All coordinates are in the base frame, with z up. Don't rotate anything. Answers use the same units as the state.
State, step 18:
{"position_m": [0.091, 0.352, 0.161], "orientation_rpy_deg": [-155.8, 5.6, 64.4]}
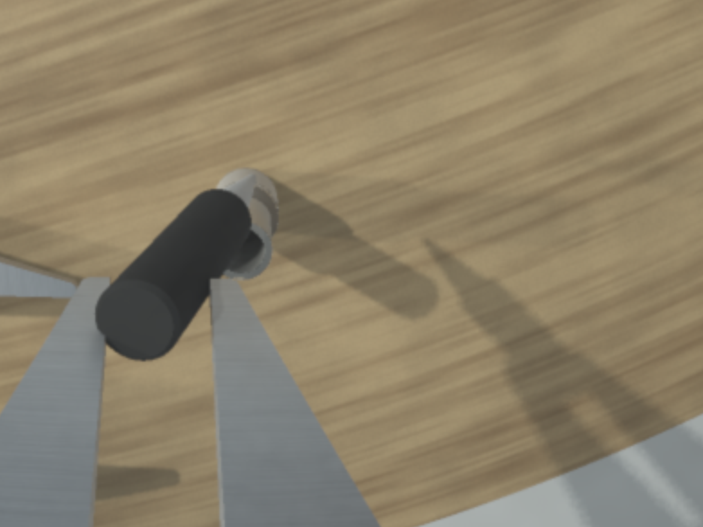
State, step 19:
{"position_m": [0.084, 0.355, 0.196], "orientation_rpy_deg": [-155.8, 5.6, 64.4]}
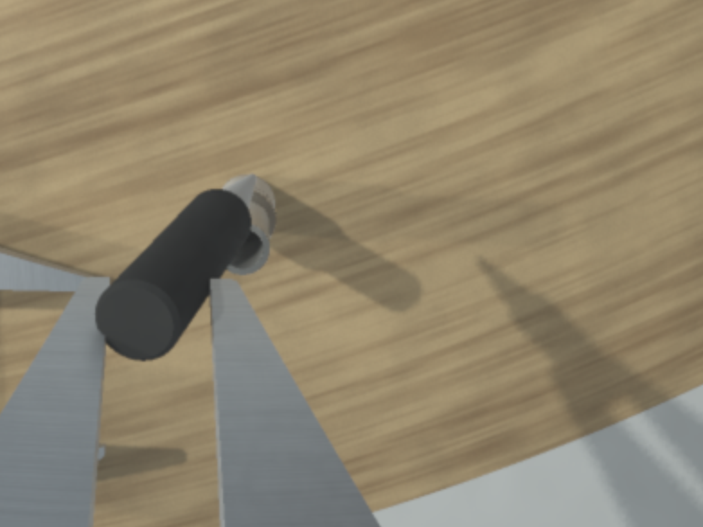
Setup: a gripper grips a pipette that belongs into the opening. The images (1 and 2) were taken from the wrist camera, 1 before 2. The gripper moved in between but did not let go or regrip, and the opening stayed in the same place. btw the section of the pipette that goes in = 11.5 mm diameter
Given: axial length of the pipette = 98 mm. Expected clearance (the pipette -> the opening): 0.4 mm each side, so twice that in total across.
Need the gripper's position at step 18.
[0.091, 0.352, 0.161]
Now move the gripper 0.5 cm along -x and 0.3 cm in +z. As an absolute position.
[0.079, 0.355, 0.199]
